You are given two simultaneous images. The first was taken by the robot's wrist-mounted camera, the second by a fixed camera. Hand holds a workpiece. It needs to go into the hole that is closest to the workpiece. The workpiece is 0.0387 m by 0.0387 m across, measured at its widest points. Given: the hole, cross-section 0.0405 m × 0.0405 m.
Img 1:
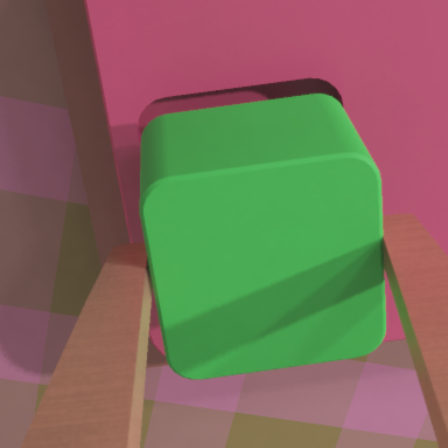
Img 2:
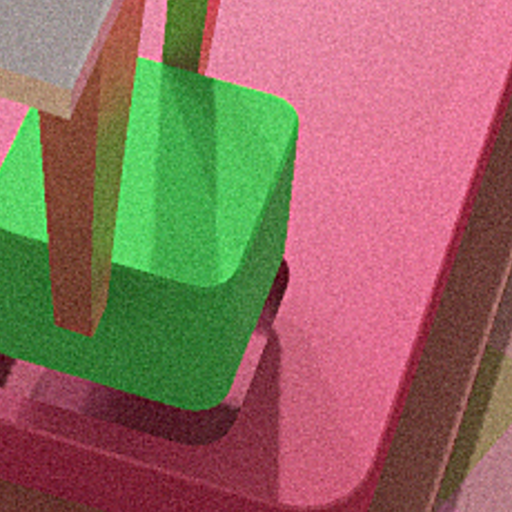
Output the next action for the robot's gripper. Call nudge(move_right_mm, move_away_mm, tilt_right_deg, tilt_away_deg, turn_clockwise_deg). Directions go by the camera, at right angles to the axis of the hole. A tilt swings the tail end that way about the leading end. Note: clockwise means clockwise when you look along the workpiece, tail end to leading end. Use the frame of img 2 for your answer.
nudge(0.3, -0.1, 0, -1, 0)
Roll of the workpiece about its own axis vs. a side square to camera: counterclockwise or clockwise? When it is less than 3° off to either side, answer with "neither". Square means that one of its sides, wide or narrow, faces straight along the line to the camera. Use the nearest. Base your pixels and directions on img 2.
Clockwise
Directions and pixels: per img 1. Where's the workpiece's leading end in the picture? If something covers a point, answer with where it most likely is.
(251, 198)
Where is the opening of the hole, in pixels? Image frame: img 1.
(248, 185)
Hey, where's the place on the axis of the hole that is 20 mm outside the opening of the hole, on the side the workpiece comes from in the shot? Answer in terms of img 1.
(257, 228)
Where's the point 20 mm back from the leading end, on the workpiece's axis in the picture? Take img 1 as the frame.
(262, 244)
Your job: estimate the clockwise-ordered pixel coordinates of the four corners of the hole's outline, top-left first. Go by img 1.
(131, 101), (341, 73), (352, 260), (163, 285)
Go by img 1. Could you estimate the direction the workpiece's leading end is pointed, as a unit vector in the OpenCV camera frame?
[-0.08, -0.50, 0.86]
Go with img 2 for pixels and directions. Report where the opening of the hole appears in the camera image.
(139, 315)
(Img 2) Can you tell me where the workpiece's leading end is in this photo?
(138, 287)
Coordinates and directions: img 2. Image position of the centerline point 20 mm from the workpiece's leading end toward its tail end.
(142, 208)
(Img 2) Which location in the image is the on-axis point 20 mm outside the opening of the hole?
(142, 240)
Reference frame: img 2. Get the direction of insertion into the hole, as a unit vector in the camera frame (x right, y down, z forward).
[-0.06, 0.60, 0.80]
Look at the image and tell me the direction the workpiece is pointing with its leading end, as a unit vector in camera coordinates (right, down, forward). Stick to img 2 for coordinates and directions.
[-0.07, 0.61, 0.79]
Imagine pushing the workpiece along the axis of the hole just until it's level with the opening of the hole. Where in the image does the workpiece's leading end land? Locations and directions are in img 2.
(137, 315)
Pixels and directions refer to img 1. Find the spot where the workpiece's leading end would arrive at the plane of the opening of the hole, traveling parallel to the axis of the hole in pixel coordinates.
(247, 183)
